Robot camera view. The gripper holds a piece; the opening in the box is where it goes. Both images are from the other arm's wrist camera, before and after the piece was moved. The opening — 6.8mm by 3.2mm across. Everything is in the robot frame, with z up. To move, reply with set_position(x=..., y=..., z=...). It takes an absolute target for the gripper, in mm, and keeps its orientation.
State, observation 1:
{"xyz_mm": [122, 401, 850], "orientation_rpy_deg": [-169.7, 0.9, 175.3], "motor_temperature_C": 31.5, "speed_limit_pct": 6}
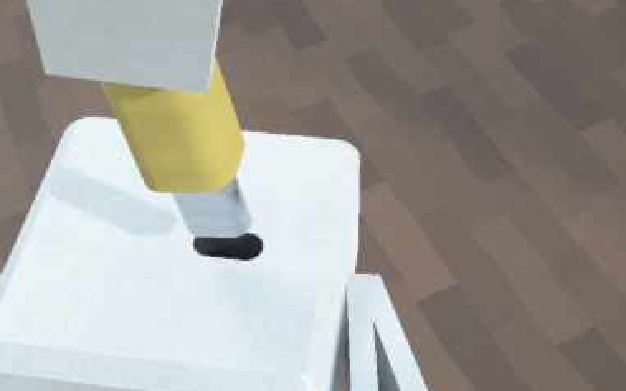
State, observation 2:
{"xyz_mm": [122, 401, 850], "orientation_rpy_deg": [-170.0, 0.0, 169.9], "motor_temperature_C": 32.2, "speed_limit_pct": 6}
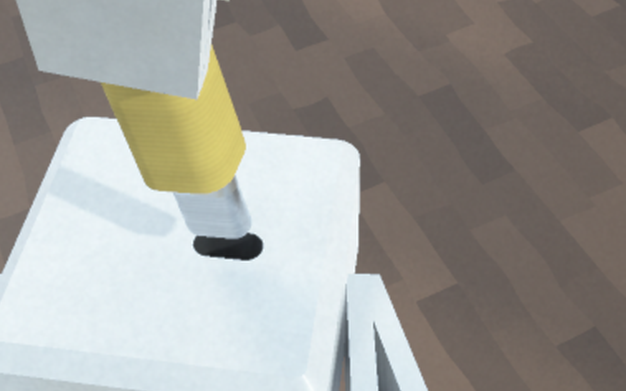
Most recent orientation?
[-170.0, 0.0, 169.9]
